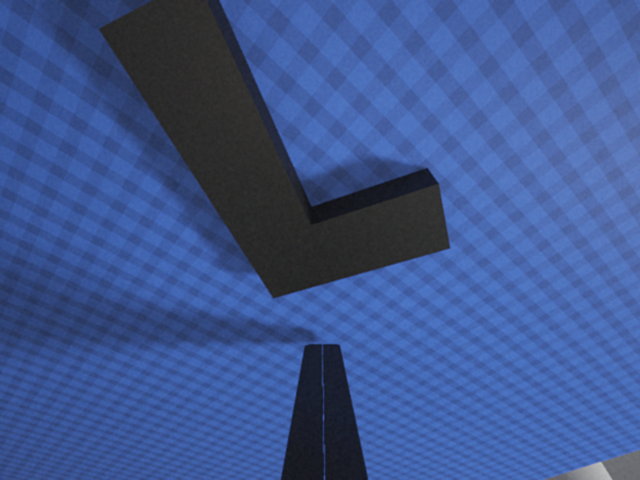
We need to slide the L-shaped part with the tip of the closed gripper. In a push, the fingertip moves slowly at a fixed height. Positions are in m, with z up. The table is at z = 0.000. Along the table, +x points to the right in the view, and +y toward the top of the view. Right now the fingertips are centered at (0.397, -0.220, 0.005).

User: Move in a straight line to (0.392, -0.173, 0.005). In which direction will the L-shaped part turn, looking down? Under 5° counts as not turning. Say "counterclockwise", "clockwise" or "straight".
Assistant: straight

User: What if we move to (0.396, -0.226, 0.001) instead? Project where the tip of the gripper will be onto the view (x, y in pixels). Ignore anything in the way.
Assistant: (321, 350)
